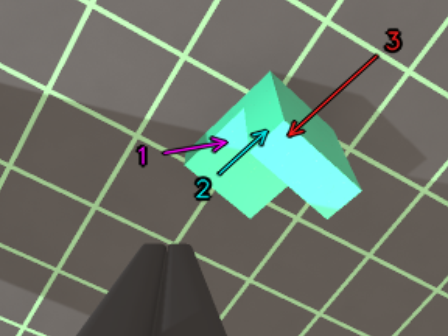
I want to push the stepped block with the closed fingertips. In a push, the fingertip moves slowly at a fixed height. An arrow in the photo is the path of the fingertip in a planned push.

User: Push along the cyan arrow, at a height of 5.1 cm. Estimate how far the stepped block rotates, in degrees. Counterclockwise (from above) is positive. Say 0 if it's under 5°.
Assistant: -29
